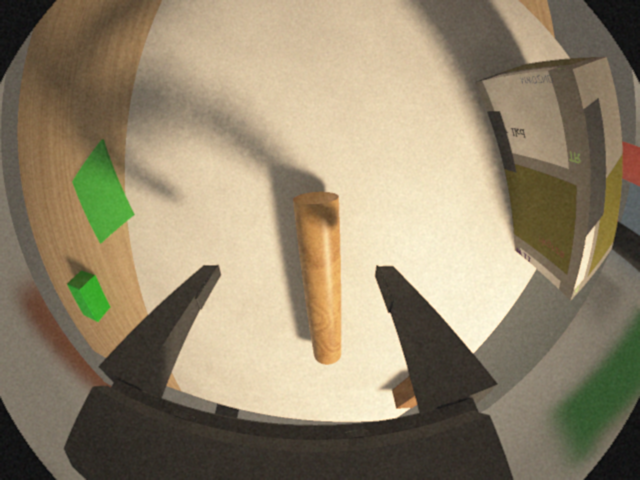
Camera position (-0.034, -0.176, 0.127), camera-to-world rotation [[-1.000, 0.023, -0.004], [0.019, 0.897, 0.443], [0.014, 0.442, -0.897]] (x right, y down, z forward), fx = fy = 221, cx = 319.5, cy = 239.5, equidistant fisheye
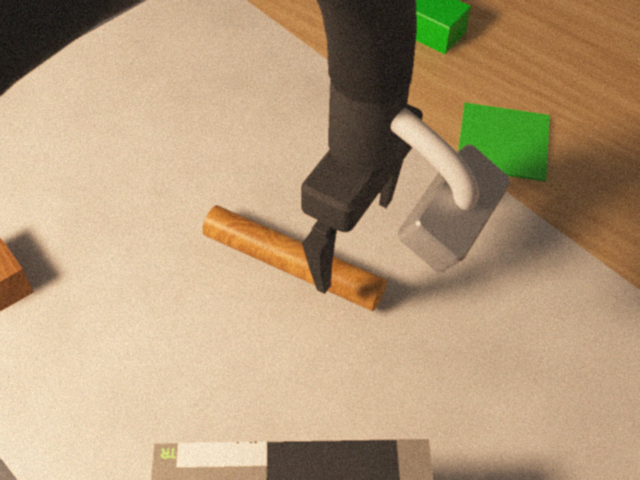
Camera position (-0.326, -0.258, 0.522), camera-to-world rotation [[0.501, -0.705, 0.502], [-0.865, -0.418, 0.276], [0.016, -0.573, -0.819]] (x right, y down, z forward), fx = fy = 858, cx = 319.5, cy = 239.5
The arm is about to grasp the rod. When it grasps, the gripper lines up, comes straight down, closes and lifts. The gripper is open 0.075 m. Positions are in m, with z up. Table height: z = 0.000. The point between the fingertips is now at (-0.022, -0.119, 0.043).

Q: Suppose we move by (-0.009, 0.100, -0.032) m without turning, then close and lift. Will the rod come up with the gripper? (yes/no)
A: yes

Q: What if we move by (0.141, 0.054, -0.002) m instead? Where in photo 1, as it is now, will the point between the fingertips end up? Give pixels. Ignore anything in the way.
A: (133, 319)

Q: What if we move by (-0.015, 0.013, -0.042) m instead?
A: (324, 251)
